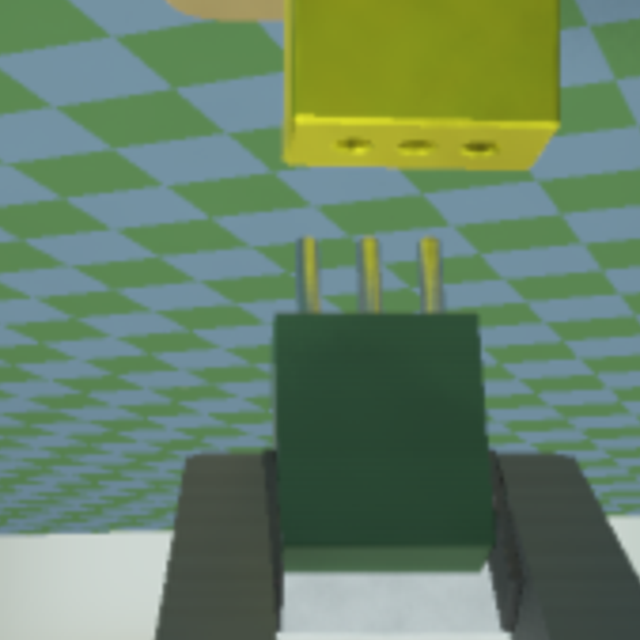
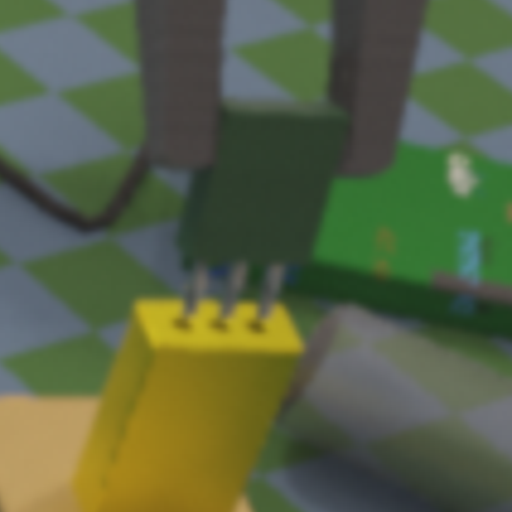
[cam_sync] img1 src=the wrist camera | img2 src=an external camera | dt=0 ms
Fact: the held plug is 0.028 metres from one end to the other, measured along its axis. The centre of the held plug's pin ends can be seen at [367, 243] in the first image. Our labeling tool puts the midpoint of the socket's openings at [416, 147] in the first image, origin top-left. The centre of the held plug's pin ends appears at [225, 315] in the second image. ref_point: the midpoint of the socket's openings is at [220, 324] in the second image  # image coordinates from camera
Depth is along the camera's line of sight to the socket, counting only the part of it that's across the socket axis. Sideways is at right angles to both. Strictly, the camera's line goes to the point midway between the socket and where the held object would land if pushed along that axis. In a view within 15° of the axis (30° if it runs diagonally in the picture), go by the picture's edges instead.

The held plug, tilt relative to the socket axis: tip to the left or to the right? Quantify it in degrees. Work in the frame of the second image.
7 degrees right

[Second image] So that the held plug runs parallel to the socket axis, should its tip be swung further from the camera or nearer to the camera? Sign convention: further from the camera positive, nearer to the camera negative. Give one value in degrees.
+15

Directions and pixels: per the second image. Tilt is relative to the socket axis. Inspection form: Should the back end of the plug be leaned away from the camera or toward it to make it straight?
The back end should be leaned 15° toward the camera.

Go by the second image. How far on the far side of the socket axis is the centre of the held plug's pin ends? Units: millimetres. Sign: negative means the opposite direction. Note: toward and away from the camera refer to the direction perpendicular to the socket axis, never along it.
-7.1

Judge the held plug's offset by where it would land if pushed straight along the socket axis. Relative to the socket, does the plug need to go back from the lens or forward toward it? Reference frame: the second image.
Back from the lens, 7.1 mm.

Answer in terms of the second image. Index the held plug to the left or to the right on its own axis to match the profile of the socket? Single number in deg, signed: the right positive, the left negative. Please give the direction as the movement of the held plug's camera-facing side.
-1

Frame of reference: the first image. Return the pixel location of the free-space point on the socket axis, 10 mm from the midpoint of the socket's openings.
[415, 270]

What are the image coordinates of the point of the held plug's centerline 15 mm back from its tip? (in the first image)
[375, 404]

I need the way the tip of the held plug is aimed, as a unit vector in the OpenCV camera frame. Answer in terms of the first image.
[0.00, -0.93, 0.37]

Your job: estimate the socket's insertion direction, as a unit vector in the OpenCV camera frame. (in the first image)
[0.02, -1.00, 0.10]

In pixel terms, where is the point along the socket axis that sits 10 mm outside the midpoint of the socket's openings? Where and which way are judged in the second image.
[244, 263]

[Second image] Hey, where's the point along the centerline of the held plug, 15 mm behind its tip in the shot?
[254, 206]

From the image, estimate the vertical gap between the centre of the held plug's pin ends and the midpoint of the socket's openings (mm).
6.0

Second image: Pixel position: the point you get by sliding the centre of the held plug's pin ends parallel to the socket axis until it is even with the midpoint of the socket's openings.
[211, 352]

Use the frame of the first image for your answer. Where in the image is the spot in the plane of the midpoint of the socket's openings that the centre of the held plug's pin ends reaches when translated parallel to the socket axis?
[368, 173]
